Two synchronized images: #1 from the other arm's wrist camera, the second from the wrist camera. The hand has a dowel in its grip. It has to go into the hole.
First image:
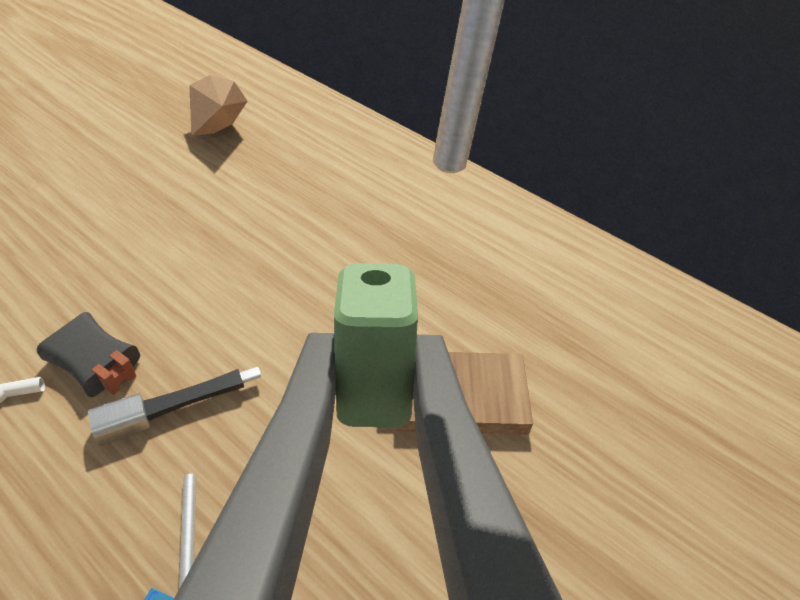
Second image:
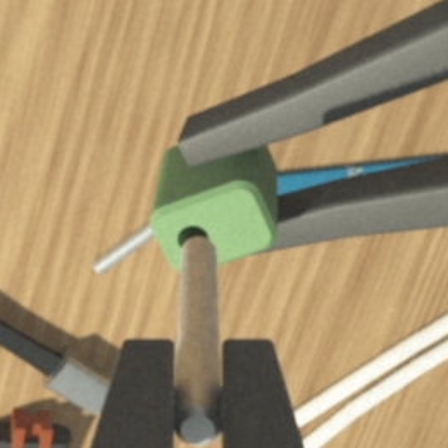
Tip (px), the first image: (448, 167)
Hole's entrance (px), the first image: (375, 277)
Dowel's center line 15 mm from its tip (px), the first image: (468, 74)
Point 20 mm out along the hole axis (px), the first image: (377, 179)
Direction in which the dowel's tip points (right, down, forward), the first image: [-0.14, 0.77, 0.63]
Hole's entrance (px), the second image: (193, 239)
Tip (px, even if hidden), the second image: (198, 251)
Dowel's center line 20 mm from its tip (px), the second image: (198, 309)
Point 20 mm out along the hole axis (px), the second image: (185, 302)
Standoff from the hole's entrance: 25.5 mm
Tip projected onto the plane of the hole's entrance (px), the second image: (207, 173)
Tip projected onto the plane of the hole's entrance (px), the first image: (437, 300)
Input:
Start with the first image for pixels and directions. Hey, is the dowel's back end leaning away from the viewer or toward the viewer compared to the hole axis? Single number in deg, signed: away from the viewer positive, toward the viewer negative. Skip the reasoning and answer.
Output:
-6
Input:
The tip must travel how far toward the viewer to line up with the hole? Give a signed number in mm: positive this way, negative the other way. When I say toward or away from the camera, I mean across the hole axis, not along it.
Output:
-7.1
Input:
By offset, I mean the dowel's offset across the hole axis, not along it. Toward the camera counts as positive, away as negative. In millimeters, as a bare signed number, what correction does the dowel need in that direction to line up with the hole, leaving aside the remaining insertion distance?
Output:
-7.1
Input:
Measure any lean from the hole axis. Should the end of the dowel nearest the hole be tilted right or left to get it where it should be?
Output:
right
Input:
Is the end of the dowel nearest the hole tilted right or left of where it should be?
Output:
left
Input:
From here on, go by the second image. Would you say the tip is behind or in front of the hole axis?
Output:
In front
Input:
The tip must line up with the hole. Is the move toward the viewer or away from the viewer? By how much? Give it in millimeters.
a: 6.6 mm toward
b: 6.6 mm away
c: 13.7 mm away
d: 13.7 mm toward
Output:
c
